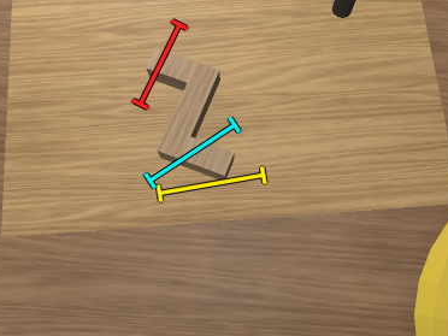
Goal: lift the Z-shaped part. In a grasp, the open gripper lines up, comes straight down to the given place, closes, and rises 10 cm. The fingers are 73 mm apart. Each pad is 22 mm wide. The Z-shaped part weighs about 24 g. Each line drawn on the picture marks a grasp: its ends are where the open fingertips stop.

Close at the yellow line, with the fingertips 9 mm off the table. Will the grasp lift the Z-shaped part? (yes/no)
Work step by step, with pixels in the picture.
Open fingertips: (159, 193) and (263, 175)
Way in: clear.
The fingers overlap it by 7 mm from their tips.
They meet a corner or a slope.
That's too steep for friction to hold.
Answer: no
